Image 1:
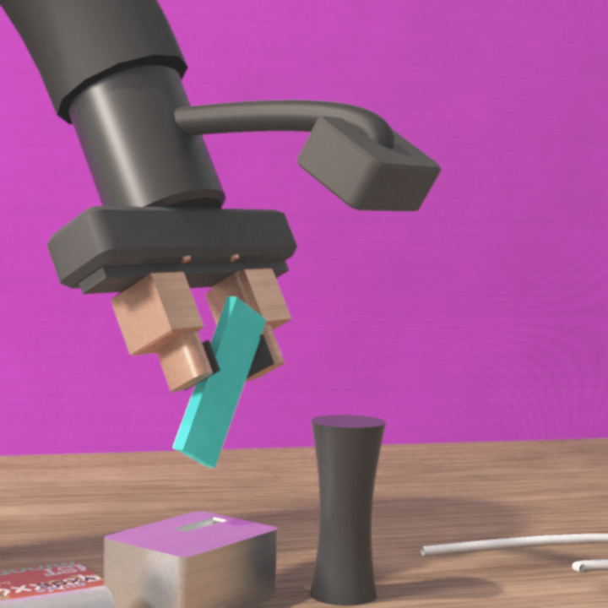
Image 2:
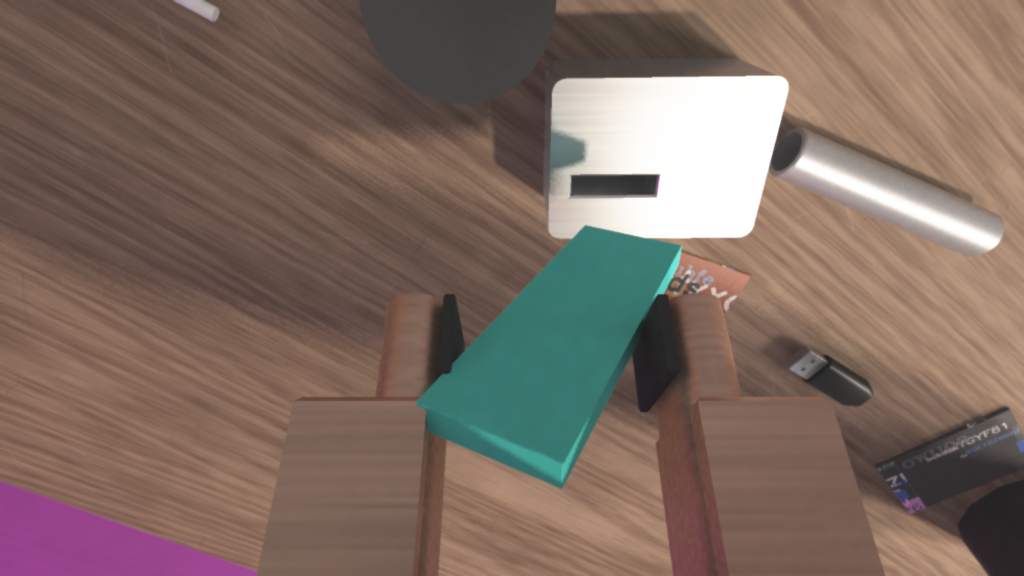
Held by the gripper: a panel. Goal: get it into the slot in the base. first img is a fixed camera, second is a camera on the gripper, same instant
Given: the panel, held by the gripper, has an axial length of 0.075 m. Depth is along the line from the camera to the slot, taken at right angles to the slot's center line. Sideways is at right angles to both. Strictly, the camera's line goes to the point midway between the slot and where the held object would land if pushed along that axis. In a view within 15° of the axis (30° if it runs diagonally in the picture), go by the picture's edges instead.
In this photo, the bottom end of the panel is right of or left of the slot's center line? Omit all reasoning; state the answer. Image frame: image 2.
Left
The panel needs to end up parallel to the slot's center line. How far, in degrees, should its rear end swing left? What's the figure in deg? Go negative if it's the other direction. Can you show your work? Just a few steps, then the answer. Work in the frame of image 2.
Tip at (630, 244)
50 mm back along its center line: (552, 352)
If it were straight, that would be at (684, 373)
The difference has a component of 113.1 px left
At about 5.5 px/mm, that's 113.1 / 5.5 = 20.6 mm
Its rear end leans asin(20.6 / 50) = 24° that way, so its tip points right
=> -24
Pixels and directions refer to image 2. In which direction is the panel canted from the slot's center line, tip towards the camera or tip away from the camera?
Away
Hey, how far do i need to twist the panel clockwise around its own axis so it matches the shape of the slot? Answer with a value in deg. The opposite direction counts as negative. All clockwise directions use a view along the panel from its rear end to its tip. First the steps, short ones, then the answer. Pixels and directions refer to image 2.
Across its tip, its midline runs from (584, 234) to (680, 255)
Matched to the slot, that would run from (584, 234) to (680, 254)
So it's rolled about 1° clockwise
=> -1
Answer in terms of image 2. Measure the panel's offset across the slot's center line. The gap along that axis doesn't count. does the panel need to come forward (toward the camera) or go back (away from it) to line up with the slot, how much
forward, 3.9 mm
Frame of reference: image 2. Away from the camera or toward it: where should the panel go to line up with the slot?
Toward it
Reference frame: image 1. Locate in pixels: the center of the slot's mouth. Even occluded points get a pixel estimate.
(200, 524)
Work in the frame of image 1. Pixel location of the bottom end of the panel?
(194, 458)
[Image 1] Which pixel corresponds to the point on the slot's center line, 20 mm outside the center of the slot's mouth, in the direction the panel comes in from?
(201, 480)
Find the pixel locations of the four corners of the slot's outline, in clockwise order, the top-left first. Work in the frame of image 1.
(175, 528), (213, 518), (224, 520), (186, 531)
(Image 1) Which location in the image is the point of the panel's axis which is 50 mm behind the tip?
(230, 356)
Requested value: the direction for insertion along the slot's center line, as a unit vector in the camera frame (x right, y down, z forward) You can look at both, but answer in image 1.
[-0.03, 1.00, 0.08]
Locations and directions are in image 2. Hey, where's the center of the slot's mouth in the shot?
(613, 186)
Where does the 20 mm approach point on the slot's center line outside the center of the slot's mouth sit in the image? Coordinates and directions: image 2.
(626, 213)
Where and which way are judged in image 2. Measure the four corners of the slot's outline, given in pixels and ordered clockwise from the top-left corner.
(571, 176), (658, 175), (655, 195), (570, 196)
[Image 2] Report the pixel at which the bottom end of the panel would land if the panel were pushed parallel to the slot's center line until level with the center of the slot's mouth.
(612, 200)
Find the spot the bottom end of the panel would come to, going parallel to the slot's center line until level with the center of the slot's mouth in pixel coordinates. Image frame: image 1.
(192, 522)
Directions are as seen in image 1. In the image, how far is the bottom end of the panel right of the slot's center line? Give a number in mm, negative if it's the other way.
-3.3
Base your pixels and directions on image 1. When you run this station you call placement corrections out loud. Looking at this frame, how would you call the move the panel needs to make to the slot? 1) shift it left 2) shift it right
2
